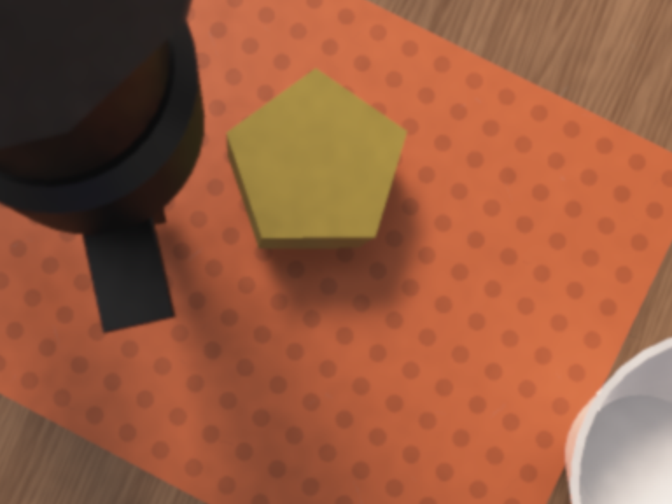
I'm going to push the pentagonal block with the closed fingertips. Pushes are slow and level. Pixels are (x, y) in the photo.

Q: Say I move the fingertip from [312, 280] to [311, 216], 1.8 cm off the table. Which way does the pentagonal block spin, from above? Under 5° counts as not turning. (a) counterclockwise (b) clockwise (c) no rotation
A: c
